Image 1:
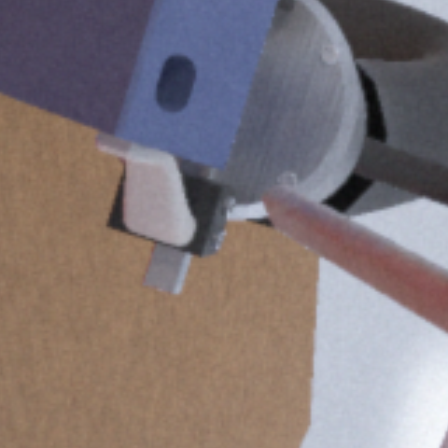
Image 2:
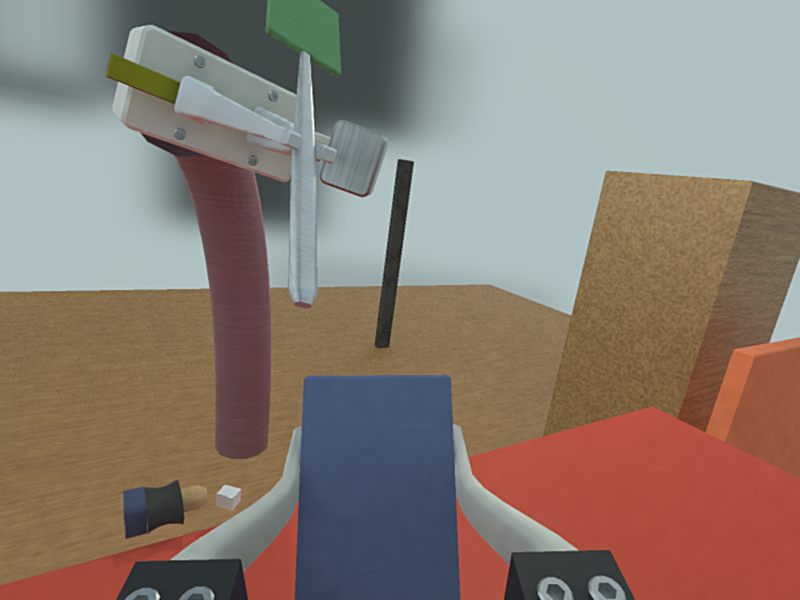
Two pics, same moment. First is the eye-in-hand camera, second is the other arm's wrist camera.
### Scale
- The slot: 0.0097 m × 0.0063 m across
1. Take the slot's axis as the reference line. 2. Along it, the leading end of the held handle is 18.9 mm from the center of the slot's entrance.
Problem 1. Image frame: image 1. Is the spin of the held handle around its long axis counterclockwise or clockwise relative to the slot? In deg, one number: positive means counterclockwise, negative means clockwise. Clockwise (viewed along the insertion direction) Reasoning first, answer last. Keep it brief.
Across its leading end, its midline runs from (263, 205) to (279, 198)
Matched to the slot, that would run from (263, 199) to (279, 204)
So it's rolled about 39° counterclockwise
Final answer: 39
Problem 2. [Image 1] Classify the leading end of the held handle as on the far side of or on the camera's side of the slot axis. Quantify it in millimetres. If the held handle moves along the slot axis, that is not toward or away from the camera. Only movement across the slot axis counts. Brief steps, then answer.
Image 1: leading end at (271, 202), slot at (175, 83)
Image 2: leading end at (302, 305), slot at (353, 381)
Let g be the gap along the axis, d the offset away from image 1's camera, and s the offset downward in image 1
s ≈ 13.1 mm
In image 1 it looks 17.7 mm out along the axis: 0.57 g + 0.82 d - 0.06 s = 17.7
In image 2 it looks 19.8 mm out along the axis: 0.99 g + 0.11 d = 19.8
Solving: g = 19.0 mm, d = 9.4 mm
Final answer: 9.4 mm to the far side
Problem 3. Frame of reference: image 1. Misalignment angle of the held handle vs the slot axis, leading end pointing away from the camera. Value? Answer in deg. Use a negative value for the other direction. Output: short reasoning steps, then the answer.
If it were straight, the held handle would be seen about 42° from end-on
It's seen about 30° from end-on
Its back end leans 42 - 30 = 12° towards the camera, so its leading end points away from the camera
Final answer: 12
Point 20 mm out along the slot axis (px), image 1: (255, 107)
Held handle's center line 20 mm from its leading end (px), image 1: (334, 237)
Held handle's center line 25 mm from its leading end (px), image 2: (303, 227)
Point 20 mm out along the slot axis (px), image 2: (354, 310)
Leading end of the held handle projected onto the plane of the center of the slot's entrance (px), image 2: (299, 377)
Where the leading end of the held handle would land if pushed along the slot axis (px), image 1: (200, 174)
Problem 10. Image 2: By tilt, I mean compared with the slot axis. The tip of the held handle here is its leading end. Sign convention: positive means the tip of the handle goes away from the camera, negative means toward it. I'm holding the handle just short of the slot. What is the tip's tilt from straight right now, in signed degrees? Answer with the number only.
-13
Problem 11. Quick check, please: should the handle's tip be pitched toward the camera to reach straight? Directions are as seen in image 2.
No
